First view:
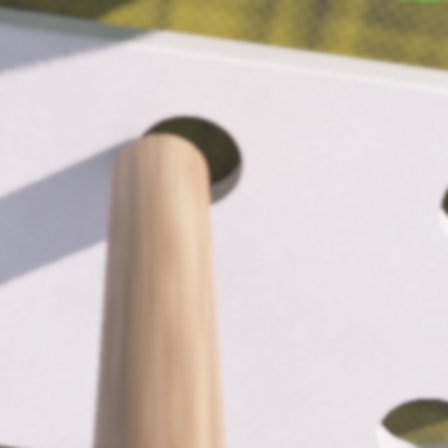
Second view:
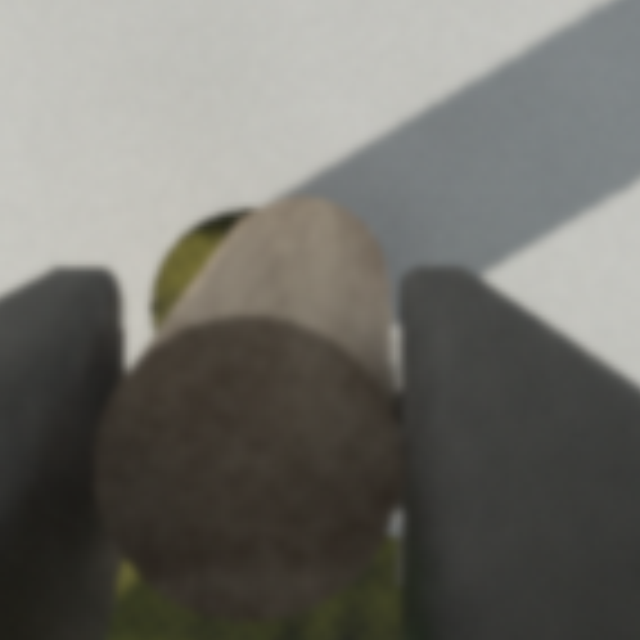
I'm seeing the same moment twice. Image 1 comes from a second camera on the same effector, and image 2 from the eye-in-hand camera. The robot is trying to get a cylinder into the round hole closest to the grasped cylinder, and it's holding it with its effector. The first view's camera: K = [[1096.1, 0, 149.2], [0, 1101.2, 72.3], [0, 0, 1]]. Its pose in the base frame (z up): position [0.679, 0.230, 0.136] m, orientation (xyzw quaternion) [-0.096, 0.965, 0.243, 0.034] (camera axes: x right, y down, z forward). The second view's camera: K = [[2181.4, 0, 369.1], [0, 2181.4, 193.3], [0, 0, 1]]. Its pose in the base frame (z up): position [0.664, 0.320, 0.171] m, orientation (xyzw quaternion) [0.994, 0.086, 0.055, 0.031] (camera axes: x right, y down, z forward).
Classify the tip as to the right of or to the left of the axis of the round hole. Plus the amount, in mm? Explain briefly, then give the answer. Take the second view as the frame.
Tip at (301, 283), round hole at (249, 307)
Gap along the axis ≈ 0.8 mm
Pushed straight in, it lands at (300, 282)
Its miss has a component of 50.9 px to the right
Scale that way ≈ 14.42 px/mm
Offset = 50.9 / 14.42 = 3.5 mm
=> 3.5 mm right
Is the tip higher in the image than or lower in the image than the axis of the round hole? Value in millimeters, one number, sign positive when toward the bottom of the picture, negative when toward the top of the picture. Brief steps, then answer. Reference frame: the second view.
Tip at (301, 283), round hole at (249, 307)
Gap along the axis ≈ 0.8 mm
Pushed straight in, it lands at (300, 282)
Its miss has a component of 24.1 px toward the top of the picture
Scale that way ≈ 14.35 px/mm
Offset = 24.1 / 14.35 = 1.7 mm
=> -1.7
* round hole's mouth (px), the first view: (188, 162)
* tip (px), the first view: (159, 176)
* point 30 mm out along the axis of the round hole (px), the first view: (163, 323)
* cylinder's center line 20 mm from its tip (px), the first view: (159, 278)
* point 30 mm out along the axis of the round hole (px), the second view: (276, 373)
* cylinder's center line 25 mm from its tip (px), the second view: (287, 331)
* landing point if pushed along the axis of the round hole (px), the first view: (159, 172)
